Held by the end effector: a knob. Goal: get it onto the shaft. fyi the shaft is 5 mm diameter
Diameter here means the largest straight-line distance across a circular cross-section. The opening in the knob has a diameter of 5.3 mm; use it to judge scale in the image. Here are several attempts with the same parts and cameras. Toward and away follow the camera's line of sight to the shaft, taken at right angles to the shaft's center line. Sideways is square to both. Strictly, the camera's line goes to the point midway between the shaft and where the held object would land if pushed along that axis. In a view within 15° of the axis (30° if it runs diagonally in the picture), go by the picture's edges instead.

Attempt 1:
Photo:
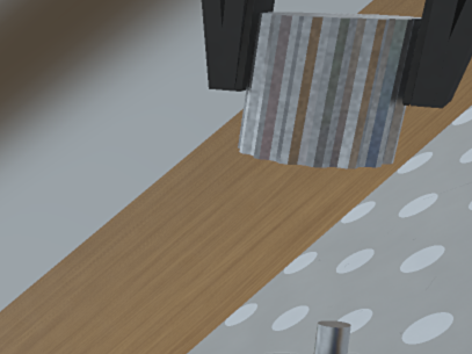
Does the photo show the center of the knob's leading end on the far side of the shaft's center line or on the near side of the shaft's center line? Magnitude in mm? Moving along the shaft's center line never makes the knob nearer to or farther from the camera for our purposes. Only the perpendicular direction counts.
3.3 mm to the far side

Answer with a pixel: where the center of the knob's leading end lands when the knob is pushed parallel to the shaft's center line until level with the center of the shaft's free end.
(296, 317)

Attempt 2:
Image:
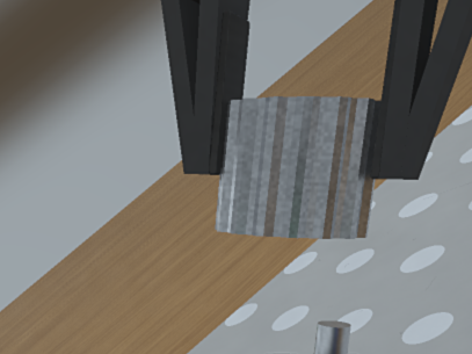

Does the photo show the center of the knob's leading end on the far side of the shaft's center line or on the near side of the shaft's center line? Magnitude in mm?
1.6 mm to the far side

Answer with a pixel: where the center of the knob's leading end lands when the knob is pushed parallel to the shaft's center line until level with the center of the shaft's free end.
(280, 318)

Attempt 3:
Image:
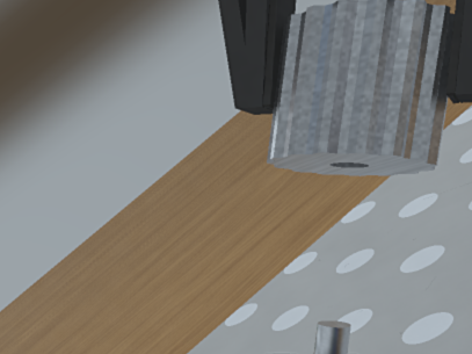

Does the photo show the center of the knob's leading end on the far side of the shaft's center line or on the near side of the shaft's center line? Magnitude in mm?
4.3 mm to the near side

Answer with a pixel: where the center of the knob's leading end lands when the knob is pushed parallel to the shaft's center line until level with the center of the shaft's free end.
(329, 329)

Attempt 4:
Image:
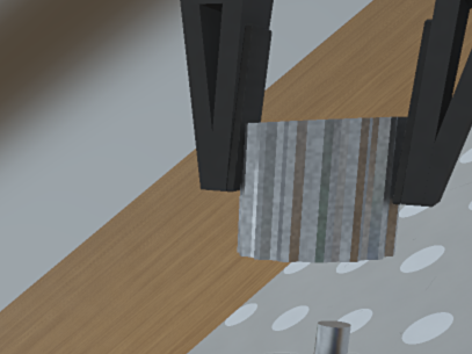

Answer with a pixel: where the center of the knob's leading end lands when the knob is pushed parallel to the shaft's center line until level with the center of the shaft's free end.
(305, 323)

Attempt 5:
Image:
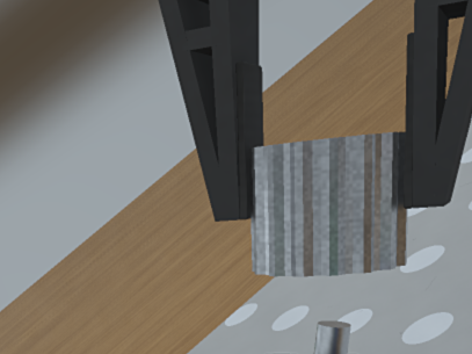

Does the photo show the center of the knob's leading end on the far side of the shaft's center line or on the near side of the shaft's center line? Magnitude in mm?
3.4 mm to the far side

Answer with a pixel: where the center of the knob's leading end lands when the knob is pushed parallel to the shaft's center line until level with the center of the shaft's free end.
(321, 318)

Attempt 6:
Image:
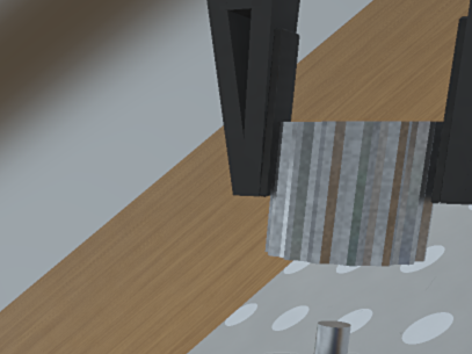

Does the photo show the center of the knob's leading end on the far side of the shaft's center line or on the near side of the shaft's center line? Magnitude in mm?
0.0 mm

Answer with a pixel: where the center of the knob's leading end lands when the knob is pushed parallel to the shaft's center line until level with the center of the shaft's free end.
(334, 324)

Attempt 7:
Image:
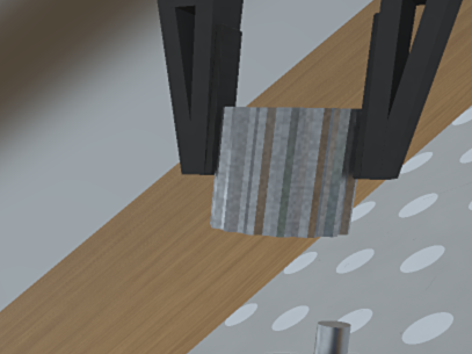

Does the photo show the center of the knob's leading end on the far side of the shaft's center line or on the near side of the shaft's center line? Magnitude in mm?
13.3 mm to the far side

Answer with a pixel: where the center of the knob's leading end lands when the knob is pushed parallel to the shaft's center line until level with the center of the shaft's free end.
(270, 303)

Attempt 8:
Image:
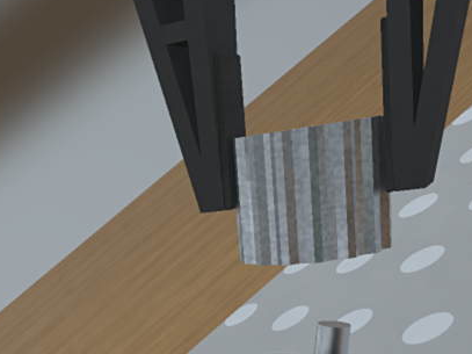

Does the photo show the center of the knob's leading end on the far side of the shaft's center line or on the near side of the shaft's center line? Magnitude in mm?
4.4 mm to the far side

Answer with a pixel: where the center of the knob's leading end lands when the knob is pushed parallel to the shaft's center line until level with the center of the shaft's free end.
(306, 316)
